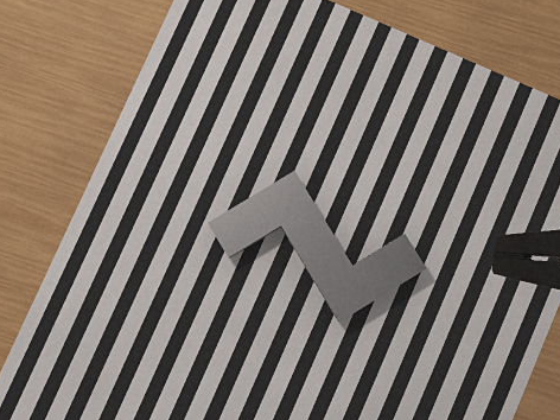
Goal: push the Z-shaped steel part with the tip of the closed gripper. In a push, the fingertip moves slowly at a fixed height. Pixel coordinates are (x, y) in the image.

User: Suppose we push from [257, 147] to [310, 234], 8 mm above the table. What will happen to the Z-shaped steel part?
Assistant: It slides along with almost no turn.
